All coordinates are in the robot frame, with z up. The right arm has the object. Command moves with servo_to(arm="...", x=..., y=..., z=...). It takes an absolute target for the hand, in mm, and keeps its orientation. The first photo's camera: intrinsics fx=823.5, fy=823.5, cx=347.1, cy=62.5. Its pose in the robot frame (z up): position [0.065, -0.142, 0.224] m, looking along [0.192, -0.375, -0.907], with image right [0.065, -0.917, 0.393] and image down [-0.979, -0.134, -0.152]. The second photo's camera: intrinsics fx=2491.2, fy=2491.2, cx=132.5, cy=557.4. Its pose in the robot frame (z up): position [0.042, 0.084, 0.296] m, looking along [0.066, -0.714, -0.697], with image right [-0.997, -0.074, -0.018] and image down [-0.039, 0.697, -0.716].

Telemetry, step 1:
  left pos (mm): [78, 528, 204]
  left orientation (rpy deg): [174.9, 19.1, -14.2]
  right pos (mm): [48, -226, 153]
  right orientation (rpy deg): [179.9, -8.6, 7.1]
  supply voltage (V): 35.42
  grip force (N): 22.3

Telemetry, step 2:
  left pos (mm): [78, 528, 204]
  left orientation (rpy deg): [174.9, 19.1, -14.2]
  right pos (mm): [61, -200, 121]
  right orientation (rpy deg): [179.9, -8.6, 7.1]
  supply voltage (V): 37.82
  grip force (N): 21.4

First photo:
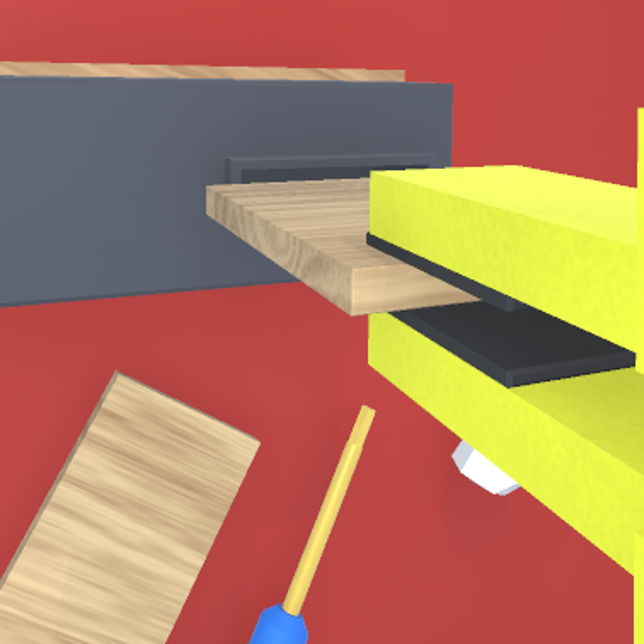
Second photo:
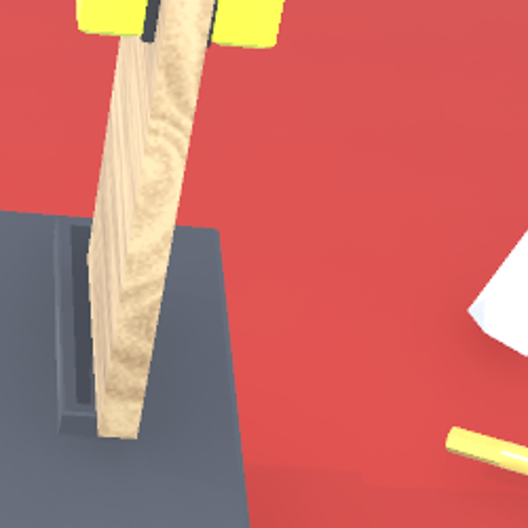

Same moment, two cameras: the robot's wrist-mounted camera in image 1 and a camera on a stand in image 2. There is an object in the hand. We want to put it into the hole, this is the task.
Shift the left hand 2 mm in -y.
servo_to(arm="left", x=78, y=526, z=204)
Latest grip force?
21.4 N
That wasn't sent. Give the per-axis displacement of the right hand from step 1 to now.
[13, 26, -32]
